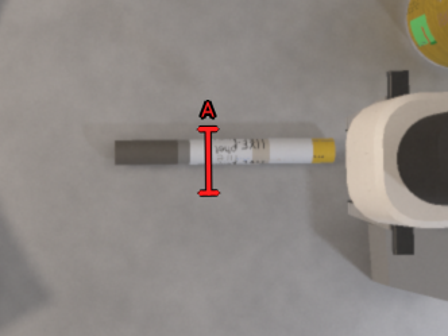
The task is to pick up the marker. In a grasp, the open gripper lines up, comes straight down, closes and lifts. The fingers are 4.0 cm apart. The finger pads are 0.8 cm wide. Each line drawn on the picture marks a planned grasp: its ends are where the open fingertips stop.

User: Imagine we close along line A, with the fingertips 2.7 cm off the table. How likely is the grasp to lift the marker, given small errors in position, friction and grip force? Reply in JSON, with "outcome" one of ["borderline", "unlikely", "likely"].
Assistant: {"outcome": "unlikely"}
